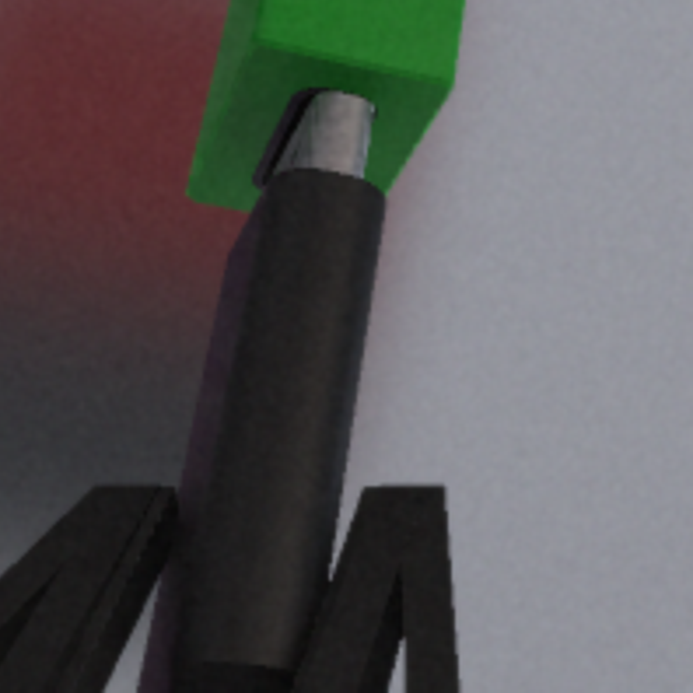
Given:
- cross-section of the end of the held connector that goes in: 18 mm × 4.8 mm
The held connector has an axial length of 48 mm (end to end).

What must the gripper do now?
Move the held connector 0.6 mm left and 3.0 mm farther from the camera. Then guide it straight in.

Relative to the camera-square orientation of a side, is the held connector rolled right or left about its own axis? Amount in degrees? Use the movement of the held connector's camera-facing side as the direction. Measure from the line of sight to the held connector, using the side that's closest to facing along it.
9° right

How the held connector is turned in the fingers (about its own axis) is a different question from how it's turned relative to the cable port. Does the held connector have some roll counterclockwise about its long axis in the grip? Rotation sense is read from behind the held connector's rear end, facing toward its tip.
No

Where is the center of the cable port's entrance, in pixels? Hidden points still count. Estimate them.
(312, 146)

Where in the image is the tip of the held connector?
(321, 142)

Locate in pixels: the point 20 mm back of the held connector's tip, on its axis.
(277, 384)

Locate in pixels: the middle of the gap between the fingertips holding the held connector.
(272, 507)

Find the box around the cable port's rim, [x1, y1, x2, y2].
[262, 92, 365, 196]

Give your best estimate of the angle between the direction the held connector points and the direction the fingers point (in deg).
34

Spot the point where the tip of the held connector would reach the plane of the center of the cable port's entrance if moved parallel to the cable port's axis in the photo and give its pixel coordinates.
(323, 130)
